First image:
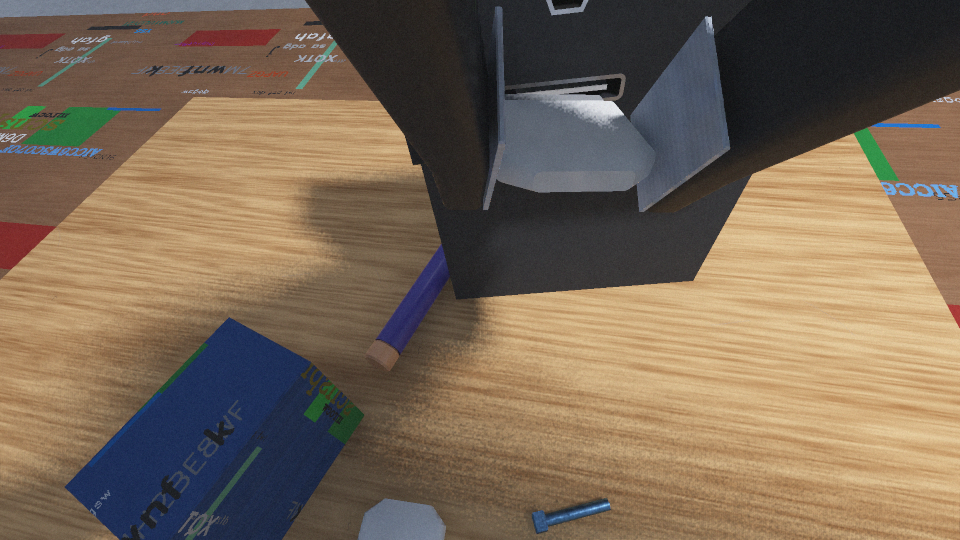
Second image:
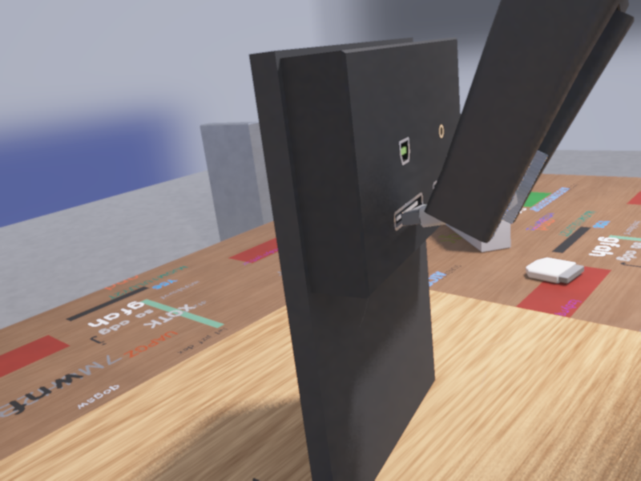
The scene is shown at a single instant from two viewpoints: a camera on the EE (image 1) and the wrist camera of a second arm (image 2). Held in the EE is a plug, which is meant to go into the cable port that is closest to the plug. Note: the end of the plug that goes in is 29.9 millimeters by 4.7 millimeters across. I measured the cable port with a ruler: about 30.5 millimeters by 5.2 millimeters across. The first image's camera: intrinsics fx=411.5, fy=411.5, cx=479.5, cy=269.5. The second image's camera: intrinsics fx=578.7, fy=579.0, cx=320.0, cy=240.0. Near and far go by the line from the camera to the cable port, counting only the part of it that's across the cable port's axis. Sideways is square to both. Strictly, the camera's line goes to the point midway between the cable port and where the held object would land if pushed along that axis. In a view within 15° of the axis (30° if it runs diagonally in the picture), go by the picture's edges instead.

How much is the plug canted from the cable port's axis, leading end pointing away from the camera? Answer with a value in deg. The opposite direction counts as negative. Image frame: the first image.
7
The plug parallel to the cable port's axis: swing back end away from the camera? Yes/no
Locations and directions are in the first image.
yes
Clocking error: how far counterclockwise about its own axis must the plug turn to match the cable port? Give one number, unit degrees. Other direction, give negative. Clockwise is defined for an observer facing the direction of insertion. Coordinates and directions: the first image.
9
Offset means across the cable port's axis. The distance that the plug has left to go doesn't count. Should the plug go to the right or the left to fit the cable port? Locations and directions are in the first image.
It should go to the right.
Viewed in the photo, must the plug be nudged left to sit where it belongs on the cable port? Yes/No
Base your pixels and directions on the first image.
No
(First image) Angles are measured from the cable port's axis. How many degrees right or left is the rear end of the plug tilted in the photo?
7° right.
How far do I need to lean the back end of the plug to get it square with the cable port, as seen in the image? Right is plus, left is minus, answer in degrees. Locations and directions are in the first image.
-7°
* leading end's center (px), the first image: [542, 103]
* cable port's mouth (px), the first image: [561, 93]
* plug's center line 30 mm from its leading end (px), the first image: [573, 161]
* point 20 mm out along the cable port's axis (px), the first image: [574, 139]
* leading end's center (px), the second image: [413, 214]
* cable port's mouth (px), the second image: [409, 210]
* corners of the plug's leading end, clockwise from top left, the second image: [400, 213], [422, 204], [424, 215], [402, 226]
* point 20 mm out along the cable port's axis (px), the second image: [458, 211]
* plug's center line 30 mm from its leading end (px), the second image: [490, 203]
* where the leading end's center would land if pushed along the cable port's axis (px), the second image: [404, 214]
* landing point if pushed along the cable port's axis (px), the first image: [541, 95]
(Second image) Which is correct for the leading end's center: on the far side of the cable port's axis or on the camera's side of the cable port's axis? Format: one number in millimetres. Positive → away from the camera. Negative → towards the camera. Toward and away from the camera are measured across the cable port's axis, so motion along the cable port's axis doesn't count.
-5.2
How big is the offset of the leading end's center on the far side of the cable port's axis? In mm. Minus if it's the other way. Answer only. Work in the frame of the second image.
-5.2
